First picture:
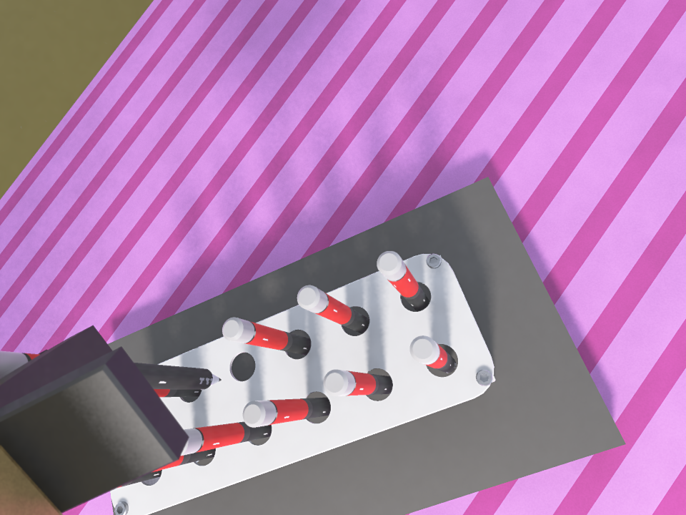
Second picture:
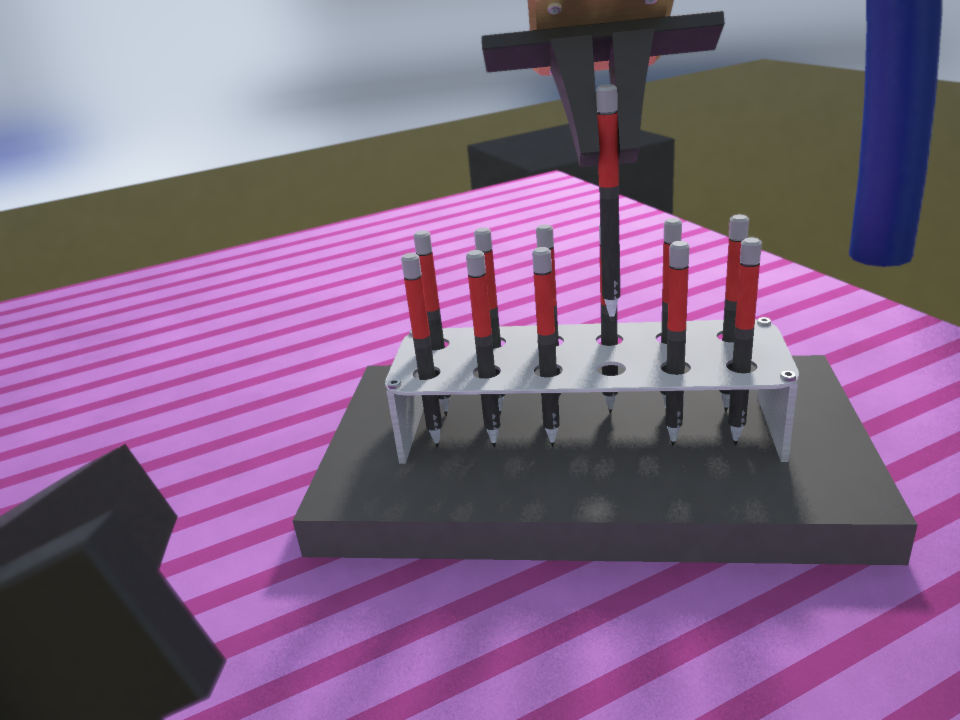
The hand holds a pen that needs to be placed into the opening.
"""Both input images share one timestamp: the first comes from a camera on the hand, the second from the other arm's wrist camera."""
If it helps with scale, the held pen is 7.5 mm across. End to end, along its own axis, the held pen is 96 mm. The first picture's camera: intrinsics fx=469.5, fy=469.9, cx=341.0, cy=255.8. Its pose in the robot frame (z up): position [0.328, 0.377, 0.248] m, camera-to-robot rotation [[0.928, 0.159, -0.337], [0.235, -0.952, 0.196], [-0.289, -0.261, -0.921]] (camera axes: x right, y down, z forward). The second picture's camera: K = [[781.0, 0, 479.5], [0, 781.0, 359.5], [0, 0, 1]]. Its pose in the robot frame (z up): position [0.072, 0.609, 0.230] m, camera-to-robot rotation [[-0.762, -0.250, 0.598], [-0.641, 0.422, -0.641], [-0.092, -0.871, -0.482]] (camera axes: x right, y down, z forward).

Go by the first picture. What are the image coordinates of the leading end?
x=220, y=379

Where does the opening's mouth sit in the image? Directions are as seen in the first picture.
x=242, y=366

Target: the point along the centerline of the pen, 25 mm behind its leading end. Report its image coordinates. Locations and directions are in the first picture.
x=182, y=378

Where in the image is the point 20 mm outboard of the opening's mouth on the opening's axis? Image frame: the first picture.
x=217, y=364

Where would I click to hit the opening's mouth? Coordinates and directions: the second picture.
x=611, y=368

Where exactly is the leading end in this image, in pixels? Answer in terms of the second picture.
x=612, y=321

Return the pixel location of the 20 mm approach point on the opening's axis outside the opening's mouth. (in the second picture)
x=610, y=326

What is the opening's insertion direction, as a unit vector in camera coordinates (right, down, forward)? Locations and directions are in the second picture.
[0.09, 0.87, 0.48]

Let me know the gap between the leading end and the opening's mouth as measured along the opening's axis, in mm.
19

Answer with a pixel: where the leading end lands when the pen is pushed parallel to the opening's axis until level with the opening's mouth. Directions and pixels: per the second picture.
x=612, y=361

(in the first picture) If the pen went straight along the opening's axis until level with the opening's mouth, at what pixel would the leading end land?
x=244, y=380

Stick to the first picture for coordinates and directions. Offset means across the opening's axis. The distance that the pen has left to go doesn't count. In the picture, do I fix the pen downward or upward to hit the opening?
Fix it upward in the picture.

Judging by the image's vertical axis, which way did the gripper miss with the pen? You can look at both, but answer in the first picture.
Down

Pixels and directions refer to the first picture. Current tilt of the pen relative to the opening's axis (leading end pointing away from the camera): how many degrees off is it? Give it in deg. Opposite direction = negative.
0

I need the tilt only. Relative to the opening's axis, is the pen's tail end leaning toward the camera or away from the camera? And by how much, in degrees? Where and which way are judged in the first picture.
0°

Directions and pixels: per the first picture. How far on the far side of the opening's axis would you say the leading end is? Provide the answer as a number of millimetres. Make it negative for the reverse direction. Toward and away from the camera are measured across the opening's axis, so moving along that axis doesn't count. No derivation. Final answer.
-2

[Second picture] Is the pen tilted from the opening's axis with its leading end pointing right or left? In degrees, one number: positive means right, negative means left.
1

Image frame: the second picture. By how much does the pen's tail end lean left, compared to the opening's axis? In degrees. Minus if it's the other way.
1

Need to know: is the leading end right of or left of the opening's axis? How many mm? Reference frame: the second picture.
1 mm right
